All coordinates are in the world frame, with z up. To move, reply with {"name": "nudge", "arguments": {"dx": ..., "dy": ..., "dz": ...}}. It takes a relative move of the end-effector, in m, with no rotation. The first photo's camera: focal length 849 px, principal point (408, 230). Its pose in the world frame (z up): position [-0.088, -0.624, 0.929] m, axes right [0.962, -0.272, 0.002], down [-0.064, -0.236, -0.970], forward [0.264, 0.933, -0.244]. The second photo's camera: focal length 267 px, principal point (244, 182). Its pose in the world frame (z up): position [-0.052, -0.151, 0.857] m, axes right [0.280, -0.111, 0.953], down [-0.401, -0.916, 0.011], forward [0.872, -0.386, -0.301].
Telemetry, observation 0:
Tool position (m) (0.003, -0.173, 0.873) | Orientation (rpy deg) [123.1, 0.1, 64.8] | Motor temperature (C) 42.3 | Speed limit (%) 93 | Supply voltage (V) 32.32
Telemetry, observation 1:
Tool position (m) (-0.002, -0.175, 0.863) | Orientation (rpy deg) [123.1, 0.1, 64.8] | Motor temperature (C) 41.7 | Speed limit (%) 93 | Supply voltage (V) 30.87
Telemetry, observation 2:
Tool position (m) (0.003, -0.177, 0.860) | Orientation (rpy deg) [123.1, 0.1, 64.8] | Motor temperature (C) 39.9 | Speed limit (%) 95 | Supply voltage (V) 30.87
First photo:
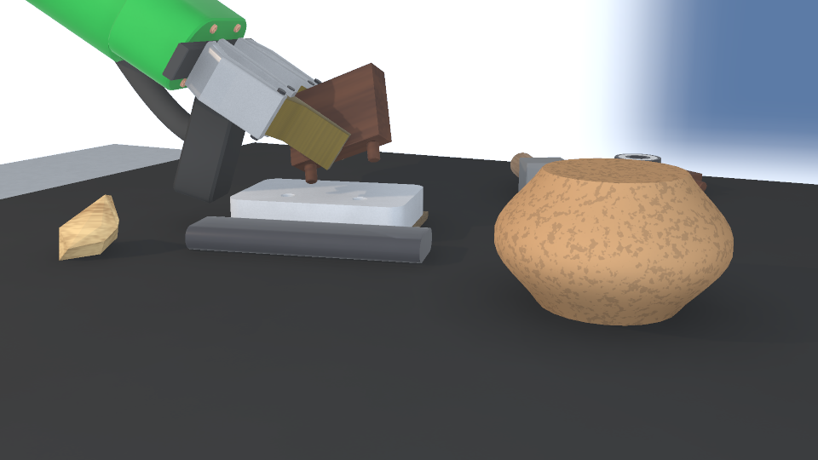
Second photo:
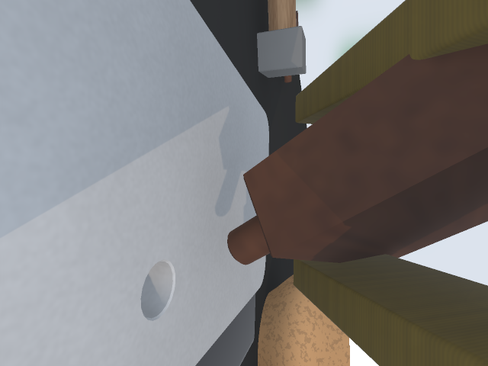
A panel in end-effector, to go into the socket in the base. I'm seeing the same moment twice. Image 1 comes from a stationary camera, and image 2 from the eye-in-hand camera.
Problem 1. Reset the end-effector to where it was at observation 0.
{"name": "nudge", "arguments": {"dx": 0.000, "dy": 0.004, "dz": 0.013}}
